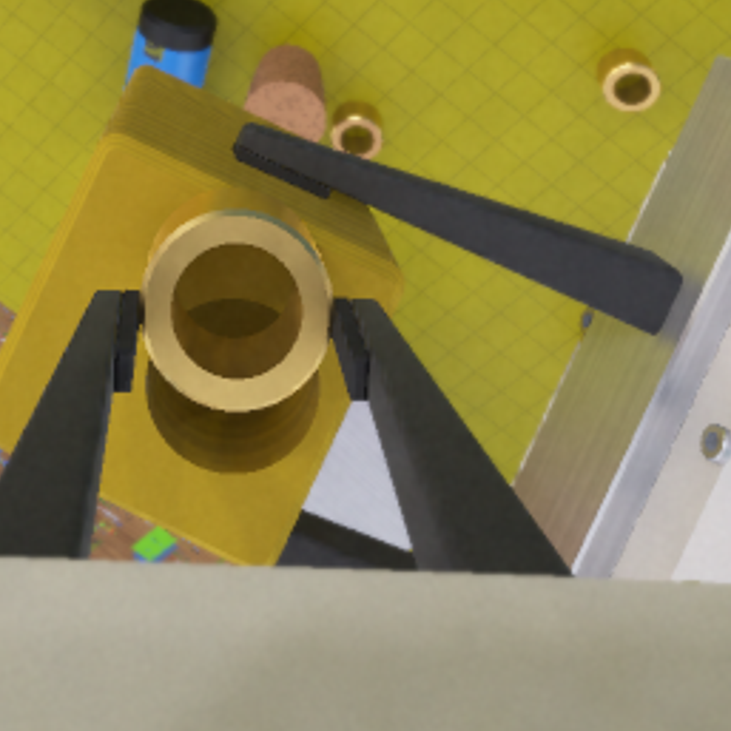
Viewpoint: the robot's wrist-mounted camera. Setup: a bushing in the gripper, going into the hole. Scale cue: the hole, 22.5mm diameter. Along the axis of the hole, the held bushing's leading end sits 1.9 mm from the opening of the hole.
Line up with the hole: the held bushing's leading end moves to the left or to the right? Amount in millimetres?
Left, 1 mm
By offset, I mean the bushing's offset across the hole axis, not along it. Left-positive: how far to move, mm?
1 mm
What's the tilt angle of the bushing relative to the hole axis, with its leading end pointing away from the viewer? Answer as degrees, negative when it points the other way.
5
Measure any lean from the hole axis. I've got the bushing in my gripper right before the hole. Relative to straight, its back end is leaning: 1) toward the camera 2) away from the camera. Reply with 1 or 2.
1
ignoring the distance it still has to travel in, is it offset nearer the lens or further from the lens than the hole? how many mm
nearer the lens, 15 mm
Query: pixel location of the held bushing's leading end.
[233, 276]
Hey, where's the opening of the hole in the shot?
[232, 386]
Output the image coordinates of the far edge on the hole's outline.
[236, 474]
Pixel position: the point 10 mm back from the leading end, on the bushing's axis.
[235, 299]
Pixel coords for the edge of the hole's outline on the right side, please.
[319, 383]
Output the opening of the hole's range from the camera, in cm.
14.8 cm
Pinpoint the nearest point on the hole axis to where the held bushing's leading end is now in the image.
[232, 393]
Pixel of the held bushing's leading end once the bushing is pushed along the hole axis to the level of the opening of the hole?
[233, 271]
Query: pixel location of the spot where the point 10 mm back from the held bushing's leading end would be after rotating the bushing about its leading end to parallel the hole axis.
[235, 307]
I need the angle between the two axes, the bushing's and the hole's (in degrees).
5°
